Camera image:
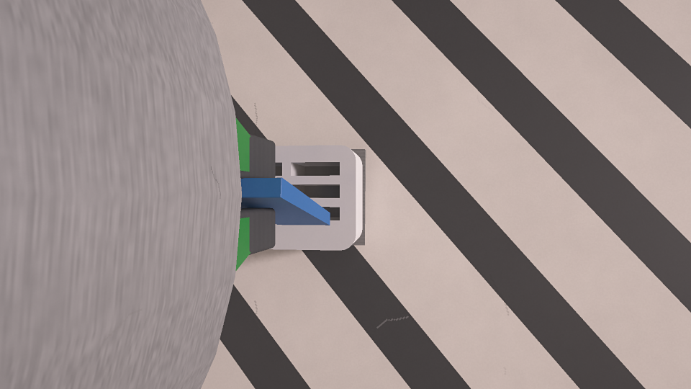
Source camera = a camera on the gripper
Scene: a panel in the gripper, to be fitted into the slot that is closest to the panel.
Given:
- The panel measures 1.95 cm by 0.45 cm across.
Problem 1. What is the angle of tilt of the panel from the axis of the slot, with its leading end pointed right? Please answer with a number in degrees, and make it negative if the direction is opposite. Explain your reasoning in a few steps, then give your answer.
Leading end at (304, 219)
50 mm back along its center line: (263, 199)
If it were straight, that would be at (263, 229)
The difference has a component of 0.9 px left
At about 3.69 px/mm, that's 0.9 / 3.69 = 0.2 mm
Its back end leans asin(0.2 / 50) = 0° that way
So: 0
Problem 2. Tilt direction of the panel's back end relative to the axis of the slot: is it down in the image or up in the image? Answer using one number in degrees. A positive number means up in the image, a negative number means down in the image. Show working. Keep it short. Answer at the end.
Leading end at (304, 219)
50 mm back along its center line: (263, 199)
If it were straight, that would be at (263, 229)
The difference has a component of 30.4 px up in the image
At about 3.81 px/mm, that's 30.4 / 3.81 = 8.0 mm
Its back end leans asin(8.0 / 50) = 9° that way, so its leading end points down in the image
So: 9
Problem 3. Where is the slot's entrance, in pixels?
(315, 213)
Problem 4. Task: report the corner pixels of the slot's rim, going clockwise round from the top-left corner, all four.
(290, 206), (339, 206), (339, 220), (290, 220)
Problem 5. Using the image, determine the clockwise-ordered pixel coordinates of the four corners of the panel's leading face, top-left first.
(278, 212), (330, 213), (329, 225), (278, 224)
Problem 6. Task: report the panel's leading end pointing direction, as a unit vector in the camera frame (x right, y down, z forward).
[0.13, 0.16, 0.98]
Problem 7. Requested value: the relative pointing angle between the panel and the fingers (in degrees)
11 deg
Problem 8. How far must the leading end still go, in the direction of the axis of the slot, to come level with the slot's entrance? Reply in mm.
Hard to tell when looking along the axis: probably 5 to 25 mm. A side view would settle it.
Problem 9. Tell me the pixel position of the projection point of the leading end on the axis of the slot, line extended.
(305, 215)
